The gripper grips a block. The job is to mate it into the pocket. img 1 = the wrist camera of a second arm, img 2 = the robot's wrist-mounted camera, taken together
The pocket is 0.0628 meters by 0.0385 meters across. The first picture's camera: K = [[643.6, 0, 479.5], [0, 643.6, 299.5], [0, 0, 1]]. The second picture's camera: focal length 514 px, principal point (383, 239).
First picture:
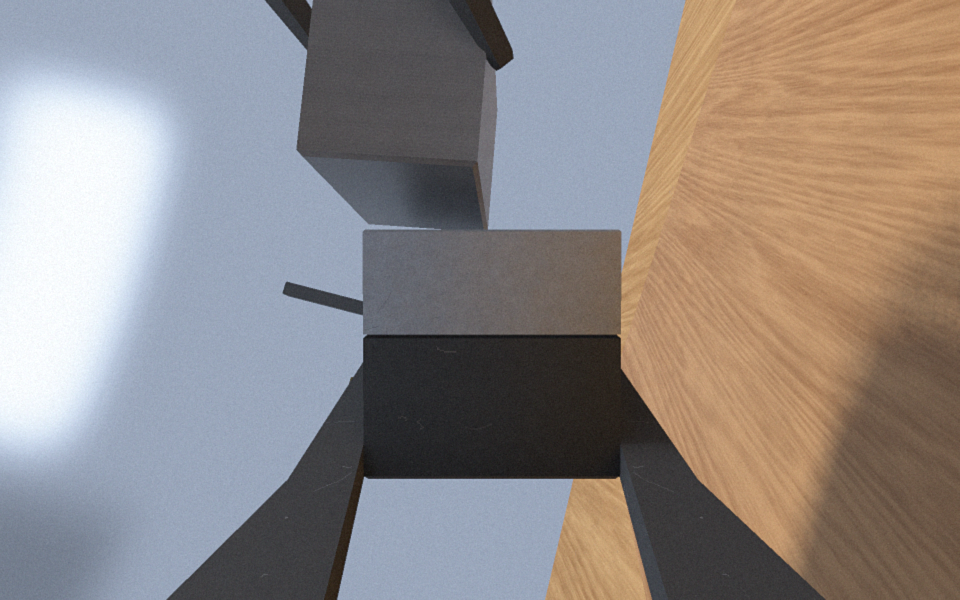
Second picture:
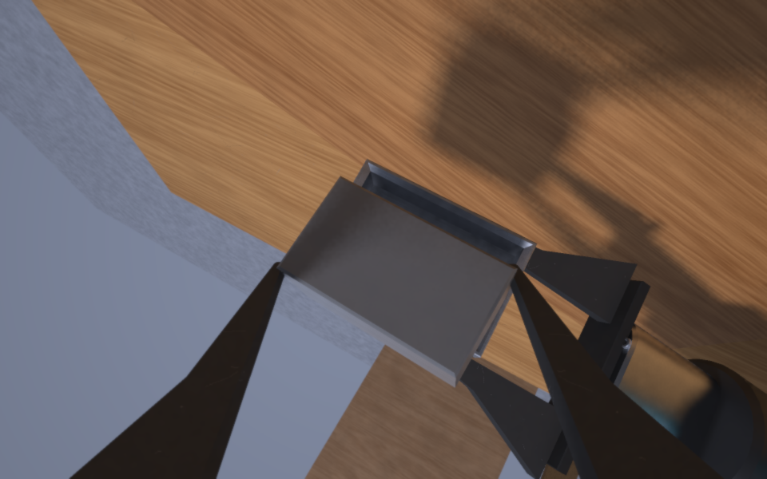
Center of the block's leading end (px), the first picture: (410, 201)
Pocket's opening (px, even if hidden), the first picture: (489, 242)
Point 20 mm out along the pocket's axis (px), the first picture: (489, 153)
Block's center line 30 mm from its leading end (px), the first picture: (421, 72)
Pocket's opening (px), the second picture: (421, 253)
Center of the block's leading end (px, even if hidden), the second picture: (404, 297)
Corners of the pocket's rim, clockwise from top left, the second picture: (370, 169), (525, 247), (476, 344), (318, 259)
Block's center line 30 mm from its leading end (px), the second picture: (394, 272)
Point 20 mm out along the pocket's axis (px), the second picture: (422, 241)
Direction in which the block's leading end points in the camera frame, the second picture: [0.12, 0.34, 0.93]
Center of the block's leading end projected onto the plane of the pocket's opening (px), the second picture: (404, 300)
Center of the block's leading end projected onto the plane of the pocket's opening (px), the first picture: (410, 241)
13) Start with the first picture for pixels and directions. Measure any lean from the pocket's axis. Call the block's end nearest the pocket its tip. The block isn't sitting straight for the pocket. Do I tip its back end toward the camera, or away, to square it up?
Toward
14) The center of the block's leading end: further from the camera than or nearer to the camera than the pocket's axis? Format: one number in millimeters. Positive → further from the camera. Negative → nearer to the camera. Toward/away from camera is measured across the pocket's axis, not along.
-2
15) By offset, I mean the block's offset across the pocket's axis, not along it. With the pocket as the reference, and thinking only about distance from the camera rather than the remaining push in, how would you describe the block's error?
Closer to the camera than the target
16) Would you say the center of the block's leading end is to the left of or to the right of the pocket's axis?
Left
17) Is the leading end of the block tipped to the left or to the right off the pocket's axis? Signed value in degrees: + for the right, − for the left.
-4.8
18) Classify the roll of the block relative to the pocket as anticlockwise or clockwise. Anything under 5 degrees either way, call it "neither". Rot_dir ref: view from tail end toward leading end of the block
neither
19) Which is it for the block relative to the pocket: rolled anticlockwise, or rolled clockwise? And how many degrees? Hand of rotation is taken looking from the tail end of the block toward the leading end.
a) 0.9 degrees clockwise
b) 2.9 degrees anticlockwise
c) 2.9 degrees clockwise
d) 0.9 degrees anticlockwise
c
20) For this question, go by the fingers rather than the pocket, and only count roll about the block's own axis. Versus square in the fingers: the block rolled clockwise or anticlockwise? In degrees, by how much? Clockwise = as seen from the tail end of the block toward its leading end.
Clockwise, 31.5 degrees
